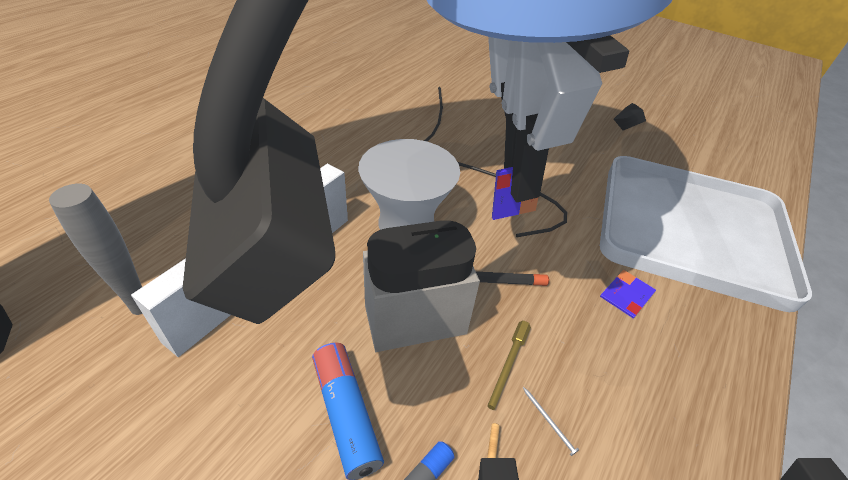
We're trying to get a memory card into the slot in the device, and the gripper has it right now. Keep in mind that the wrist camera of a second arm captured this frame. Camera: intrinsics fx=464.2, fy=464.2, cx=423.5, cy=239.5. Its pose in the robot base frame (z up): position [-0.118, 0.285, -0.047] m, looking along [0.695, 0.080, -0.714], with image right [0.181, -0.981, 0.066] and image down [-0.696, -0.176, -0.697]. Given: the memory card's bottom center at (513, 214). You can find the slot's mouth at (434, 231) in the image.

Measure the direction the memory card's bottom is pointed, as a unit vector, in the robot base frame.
[0.05, -0.10, -0.99]
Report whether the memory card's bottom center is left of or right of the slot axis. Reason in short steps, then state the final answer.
Bottom at (513, 214), slot at (434, 231)
Gap along the axis ≈ 6.0 mm
Pushed straight in, it lands at (511, 222)
Its miss has a component of 73.9 px right
Scale that way ≈ 1.9 px/mm
Offset = 73.9 / 1.9 = 38.9 mm
Answer: right
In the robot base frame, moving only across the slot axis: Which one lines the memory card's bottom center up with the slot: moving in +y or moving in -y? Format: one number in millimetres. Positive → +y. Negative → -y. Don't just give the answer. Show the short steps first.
Move right ≈ -39.0 mm, along [-0.03, -1.00, 0.00]
Move away from the camera ≈ -17.8 mm, along [1.00, -0.03, 0.00]
y: -39.0 × -1.0 + -17.8 × -0.03 = 39.5 mm
Answer: 39.5
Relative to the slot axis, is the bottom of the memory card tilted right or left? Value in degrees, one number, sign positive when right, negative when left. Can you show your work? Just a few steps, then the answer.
Bottom at (513, 214)
10 mm back along its center line: (515, 200)
If it were straight, that would be at (517, 200)
The difference has a component of 1.9 px left
At about 1.97 px/mm, that's 1.9 / 1.97 = 1.0 mm
Its tail end leans asin(1.0 / 10) = 6° that way, so its bottom points right
Answer: 6
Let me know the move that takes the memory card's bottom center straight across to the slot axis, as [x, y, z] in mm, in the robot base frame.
[-16.7, 39.4, 0.0]
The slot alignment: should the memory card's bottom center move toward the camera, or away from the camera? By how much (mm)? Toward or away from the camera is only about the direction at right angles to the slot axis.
17.8 mm toward
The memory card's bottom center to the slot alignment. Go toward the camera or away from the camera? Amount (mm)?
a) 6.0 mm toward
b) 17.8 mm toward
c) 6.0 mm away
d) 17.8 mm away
b
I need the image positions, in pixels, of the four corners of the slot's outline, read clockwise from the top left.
(411, 232), (455, 226), (457, 229), (412, 236)
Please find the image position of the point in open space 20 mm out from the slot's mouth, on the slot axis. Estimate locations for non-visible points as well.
(437, 202)
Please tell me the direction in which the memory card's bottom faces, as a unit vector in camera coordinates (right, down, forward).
[0.04, 0.68, 0.74]
